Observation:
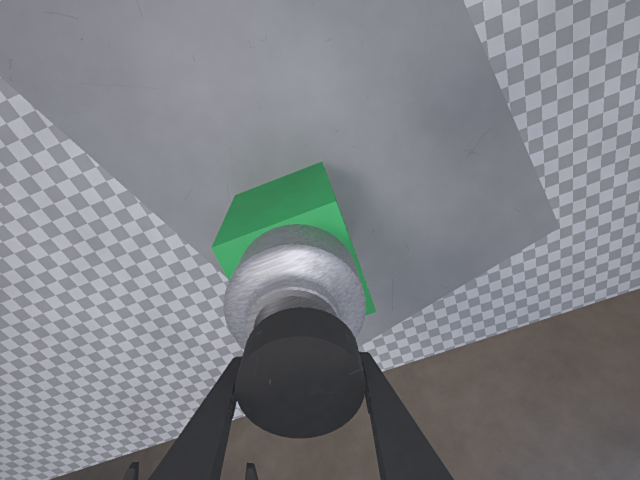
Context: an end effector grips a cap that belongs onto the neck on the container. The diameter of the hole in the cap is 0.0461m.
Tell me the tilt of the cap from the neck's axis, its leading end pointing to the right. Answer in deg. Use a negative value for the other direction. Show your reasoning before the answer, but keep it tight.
Leading end at (301, 356)
10 mm back along its center line: (301, 372)
If it were straight, that would be at (301, 372)
The difference has a component of 0.0 px to the right
At about 2.45 px/mm, that's 0.0 / 2.45 = 0.0 mm
Its tail end leans asin(0.0 / 10) = 0° that way
Answer: 0
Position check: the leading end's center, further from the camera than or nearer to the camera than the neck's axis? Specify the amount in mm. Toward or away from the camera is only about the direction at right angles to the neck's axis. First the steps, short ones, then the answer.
Leading end at (301, 356), neck at (293, 331)
Gap along the axis ≈ 12.5 mm
Pushed straight on, it lands at (302, 338)
Its miss has a component of 6.8 px further from the camera
Scale that way ≈ 1.78 px/mm
Offset = 6.8 / 1.78 = 3.8 mm
Answer: Further, 3.8 mm
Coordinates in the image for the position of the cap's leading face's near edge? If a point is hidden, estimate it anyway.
(305, 306)
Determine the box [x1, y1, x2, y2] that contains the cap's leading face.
[244, 306, 358, 399]
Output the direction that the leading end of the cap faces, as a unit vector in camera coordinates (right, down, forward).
[-0.03, -0.34, 0.94]
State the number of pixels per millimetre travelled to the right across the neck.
2.1
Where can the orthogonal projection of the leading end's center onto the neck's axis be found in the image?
(292, 348)
